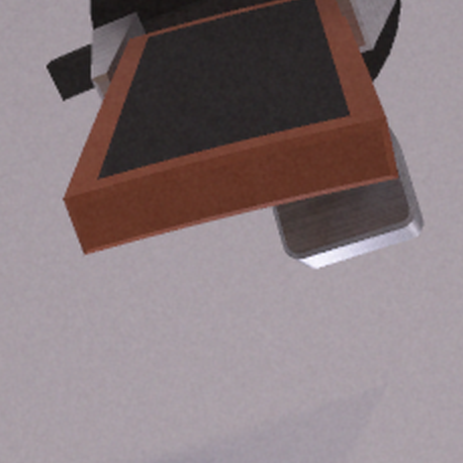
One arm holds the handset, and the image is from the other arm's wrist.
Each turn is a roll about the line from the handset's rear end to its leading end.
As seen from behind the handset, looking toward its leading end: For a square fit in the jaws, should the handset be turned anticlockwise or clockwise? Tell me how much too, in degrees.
clockwise, 7°
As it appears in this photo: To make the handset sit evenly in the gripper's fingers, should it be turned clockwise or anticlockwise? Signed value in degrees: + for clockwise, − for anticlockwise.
-7
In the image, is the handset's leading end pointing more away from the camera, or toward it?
toward
